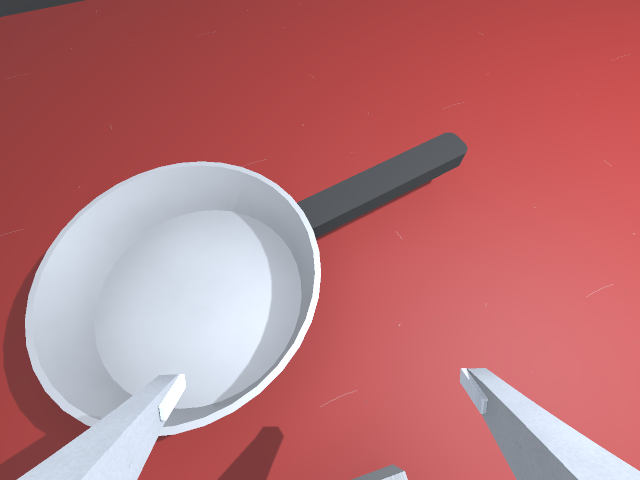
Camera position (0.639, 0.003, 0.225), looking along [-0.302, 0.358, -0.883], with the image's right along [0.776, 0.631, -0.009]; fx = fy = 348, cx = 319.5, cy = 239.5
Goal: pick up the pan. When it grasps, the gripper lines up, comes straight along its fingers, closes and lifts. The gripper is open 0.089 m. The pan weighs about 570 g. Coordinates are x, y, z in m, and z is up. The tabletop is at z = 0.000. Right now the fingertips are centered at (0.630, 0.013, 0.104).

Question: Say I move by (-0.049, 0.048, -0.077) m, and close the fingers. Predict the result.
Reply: It swings in the fingers, since they grip too far from its center of mass.

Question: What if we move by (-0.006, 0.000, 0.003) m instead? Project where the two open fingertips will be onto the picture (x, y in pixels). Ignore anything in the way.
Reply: (170, 367) and (447, 361)

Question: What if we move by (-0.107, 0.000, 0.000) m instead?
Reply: (17, 207) and (230, 203)

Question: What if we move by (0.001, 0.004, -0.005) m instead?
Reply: (201, 374) and (463, 369)

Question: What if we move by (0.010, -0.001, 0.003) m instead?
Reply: (202, 404) and (492, 398)
